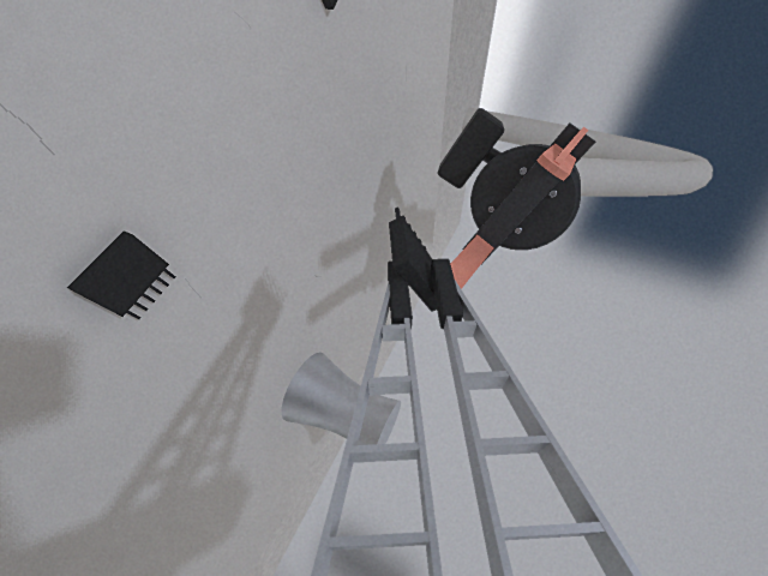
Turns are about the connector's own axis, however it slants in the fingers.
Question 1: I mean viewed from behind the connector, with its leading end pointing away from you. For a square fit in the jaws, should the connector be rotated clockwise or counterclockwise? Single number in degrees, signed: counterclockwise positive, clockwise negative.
-30
